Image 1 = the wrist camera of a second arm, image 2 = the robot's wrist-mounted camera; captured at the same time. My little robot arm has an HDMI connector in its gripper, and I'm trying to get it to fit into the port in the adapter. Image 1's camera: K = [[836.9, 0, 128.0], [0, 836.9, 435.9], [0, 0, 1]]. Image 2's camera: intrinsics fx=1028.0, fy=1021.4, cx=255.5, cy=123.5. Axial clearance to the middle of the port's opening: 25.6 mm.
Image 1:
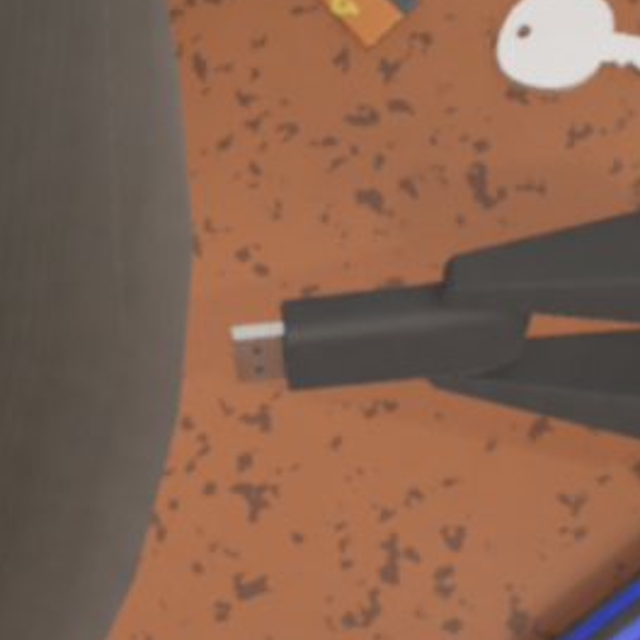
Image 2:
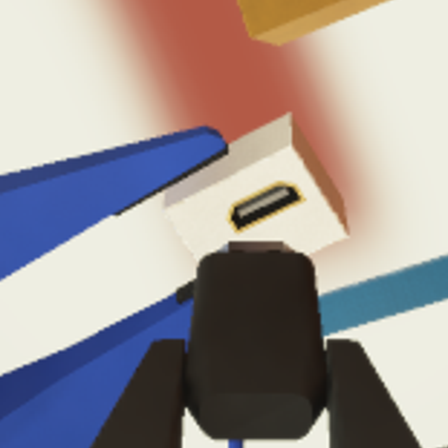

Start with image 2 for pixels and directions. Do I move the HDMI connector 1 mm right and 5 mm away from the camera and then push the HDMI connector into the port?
No. Swing the HDMI connector's rear end 5.8 degrees away from the camera, pivoting on its leading end. Turn it 29.7 degrees counterclockwise, as seen from its rear end. Then make that move, and guide it straight in.
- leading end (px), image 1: (234, 352)
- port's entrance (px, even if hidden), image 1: (99, 380)
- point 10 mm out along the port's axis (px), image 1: (150, 379)
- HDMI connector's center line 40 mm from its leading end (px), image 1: (462, 328)
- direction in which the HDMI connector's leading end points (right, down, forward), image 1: [-0.98, 0.09, 0.18]
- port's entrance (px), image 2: (263, 204)
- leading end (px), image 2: (255, 252)
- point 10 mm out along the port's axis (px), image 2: (263, 230)
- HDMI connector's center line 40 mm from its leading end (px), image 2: (255, 377)
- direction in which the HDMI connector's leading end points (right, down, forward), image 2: [0.00, -0.33, 0.95]
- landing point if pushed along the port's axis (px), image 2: (255, 185)
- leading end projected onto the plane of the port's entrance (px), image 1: (100, 355)
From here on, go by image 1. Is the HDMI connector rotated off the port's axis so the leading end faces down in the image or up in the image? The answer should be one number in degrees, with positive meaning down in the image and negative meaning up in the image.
4.9
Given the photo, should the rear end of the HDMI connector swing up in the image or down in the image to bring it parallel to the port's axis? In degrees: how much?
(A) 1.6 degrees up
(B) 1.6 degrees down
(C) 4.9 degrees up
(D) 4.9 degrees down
D
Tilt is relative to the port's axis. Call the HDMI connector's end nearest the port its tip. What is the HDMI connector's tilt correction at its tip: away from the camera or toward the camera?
The tip needs 3.2° away from the camera.
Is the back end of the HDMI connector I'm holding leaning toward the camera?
No.
